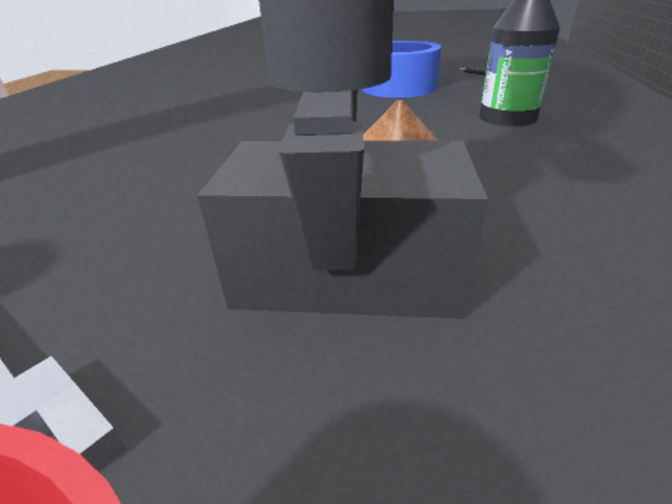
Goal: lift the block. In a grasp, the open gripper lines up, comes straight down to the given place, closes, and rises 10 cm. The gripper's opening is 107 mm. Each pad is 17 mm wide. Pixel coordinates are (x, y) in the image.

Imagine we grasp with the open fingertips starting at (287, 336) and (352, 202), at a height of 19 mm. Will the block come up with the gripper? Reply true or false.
true
